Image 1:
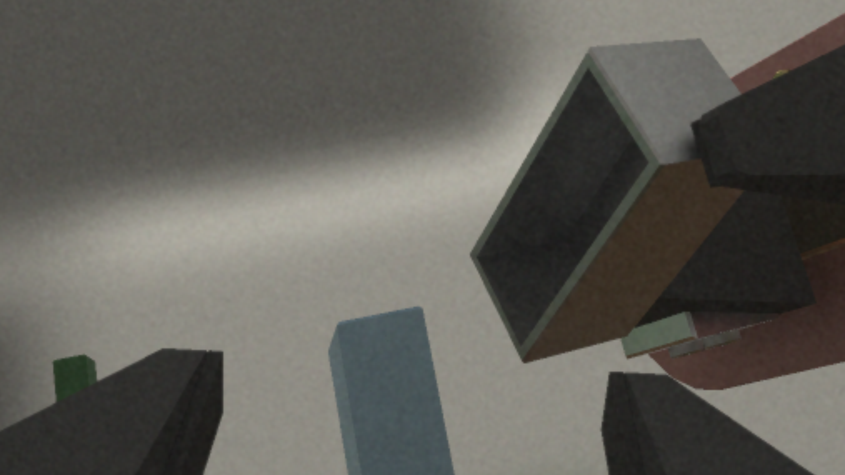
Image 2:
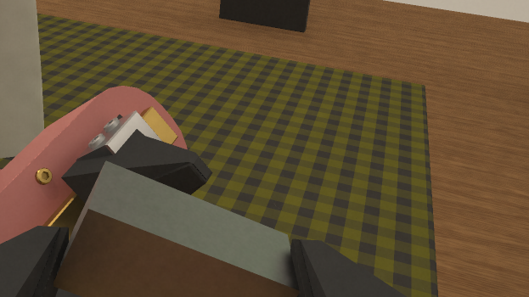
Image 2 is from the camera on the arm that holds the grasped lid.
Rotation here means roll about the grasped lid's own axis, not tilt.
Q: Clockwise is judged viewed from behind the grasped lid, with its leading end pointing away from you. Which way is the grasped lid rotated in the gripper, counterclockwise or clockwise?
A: clockwise

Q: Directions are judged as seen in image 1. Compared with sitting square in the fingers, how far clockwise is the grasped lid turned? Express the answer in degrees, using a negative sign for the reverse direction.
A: -21

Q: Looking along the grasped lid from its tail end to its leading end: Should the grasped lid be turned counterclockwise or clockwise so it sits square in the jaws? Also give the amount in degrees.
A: 21° counterclockwise

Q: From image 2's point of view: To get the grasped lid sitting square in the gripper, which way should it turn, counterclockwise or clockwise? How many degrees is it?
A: 21° counterclockwise
